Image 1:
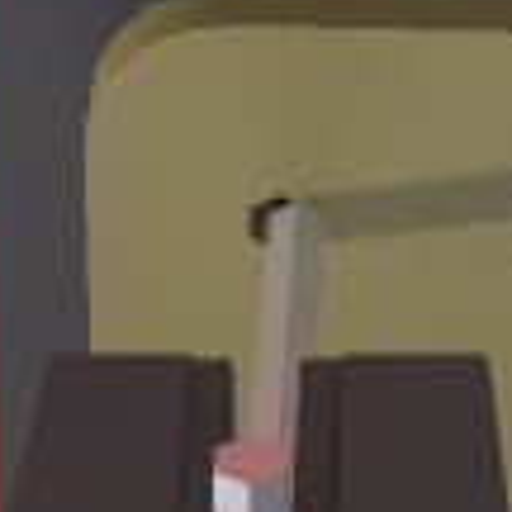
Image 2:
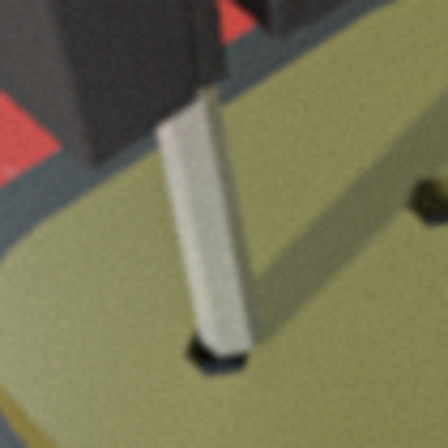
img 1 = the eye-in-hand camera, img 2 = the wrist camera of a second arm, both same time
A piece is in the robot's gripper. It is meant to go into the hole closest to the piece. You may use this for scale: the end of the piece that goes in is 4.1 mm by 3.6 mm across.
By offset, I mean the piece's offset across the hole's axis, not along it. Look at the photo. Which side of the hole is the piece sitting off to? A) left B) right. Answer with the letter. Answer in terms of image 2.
B
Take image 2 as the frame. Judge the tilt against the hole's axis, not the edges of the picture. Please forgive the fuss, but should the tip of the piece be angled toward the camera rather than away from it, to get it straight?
No
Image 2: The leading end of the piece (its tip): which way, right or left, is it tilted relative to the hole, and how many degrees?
Right, 4°
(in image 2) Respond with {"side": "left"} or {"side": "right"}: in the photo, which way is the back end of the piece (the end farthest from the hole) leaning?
{"side": "left"}
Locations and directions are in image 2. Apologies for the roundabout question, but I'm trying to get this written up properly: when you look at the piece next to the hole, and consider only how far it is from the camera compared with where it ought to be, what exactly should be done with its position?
Move it closer to the camera
